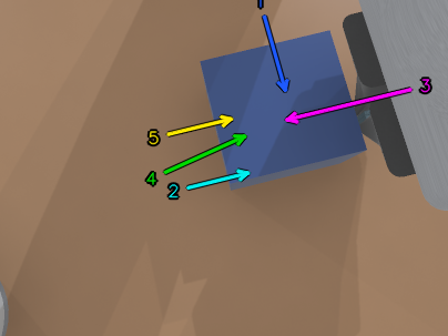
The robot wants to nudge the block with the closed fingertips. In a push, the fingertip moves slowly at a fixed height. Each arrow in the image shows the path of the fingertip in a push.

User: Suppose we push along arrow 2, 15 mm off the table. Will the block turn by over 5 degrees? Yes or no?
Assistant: Yes
